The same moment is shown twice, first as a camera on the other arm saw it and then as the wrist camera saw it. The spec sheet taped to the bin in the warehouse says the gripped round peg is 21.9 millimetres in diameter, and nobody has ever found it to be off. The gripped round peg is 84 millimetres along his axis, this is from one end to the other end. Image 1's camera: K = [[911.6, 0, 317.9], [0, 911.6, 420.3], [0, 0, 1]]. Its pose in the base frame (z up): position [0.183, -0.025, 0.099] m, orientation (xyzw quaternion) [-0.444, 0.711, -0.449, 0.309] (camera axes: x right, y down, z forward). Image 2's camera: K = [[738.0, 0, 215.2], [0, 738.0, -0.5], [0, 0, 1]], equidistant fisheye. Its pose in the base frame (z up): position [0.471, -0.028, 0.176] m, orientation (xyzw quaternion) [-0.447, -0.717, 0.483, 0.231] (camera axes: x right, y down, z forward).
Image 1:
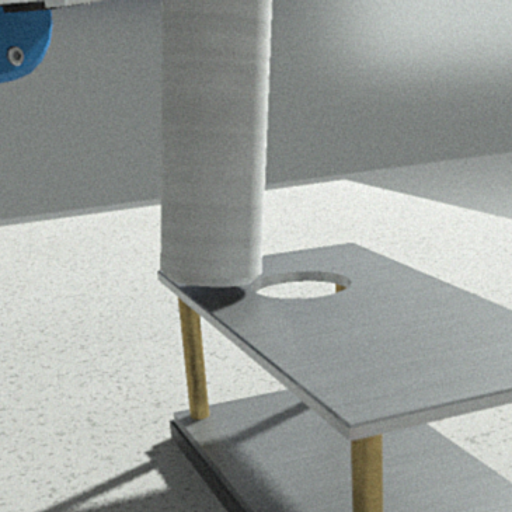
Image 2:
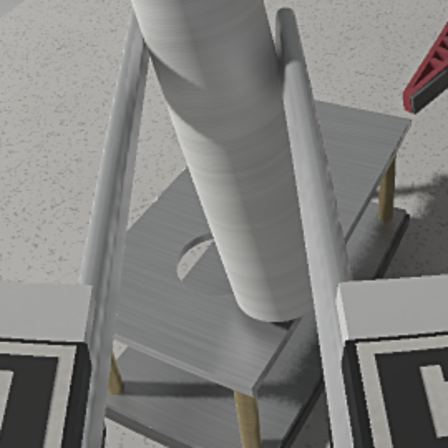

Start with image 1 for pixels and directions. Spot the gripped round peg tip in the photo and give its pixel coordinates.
x=210, y=279

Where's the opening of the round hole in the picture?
x=301, y=284

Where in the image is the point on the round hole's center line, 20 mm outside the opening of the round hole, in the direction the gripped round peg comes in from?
x=296, y=193

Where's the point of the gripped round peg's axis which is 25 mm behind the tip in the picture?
x=213, y=161

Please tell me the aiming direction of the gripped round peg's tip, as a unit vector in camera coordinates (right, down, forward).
[-0.06, 0.95, 0.29]

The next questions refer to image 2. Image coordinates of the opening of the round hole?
x=221, y=261

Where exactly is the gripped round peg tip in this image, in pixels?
x=284, y=290

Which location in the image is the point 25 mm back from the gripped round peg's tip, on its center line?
x=261, y=212

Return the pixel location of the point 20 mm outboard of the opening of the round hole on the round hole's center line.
x=212, y=201

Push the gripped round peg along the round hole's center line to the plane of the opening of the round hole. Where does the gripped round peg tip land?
x=285, y=298

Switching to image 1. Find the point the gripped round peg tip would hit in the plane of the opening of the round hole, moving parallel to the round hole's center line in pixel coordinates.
x=211, y=292

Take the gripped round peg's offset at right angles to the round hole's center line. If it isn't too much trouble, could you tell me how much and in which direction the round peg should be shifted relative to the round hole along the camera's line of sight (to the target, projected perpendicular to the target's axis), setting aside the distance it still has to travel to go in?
2.3 mm away from the camera

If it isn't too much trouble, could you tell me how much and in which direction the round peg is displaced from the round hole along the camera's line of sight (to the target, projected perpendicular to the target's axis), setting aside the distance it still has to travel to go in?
2.3 mm toward the camera

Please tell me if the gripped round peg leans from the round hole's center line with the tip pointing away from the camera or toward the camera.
Toward

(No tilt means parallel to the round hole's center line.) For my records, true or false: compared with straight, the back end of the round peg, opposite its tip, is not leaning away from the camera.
False

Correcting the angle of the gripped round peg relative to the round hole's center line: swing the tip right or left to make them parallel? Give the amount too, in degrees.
6 degrees right

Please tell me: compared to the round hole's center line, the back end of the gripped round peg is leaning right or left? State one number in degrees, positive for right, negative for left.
+6

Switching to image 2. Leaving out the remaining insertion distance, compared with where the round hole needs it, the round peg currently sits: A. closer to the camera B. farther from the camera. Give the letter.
A

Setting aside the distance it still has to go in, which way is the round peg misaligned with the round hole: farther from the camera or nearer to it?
Nearer

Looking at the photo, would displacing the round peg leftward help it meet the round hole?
Yes

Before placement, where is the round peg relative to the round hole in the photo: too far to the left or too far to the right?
It's too far to the right.
